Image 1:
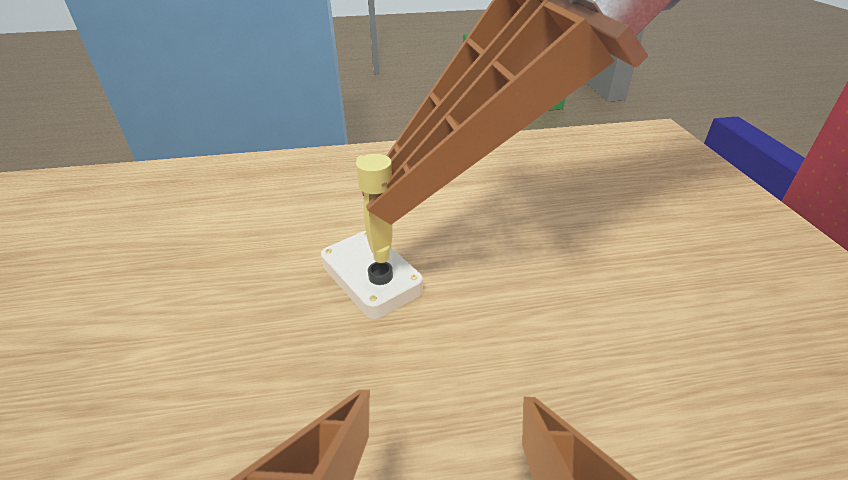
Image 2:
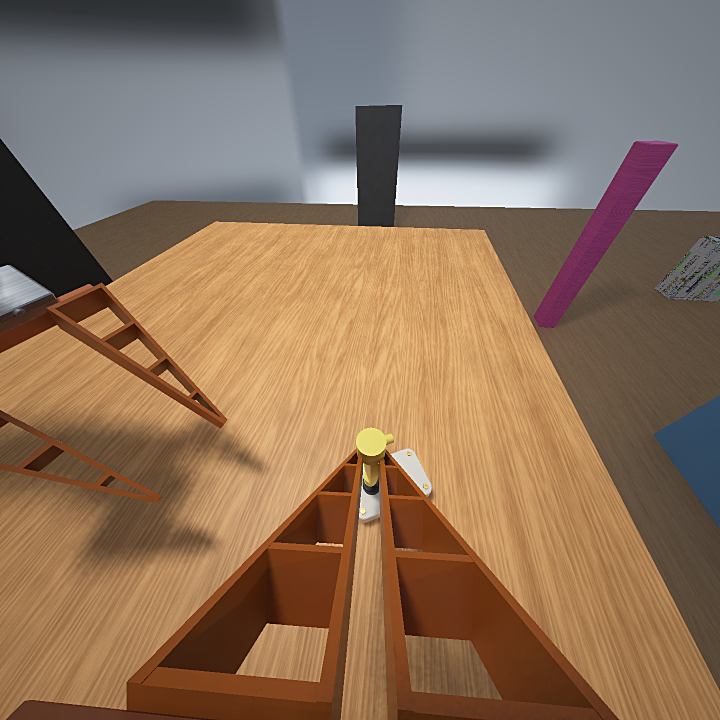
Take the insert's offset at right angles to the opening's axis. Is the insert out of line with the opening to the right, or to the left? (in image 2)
left
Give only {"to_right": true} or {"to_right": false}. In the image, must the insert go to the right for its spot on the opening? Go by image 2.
{"to_right": true}
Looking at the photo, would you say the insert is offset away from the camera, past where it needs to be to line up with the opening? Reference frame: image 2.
No
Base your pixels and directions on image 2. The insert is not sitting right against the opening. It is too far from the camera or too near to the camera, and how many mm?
Too near to the camera, by 1 mm.
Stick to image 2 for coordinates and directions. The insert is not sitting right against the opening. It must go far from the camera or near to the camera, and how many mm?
Far from the camera, by 1 mm.
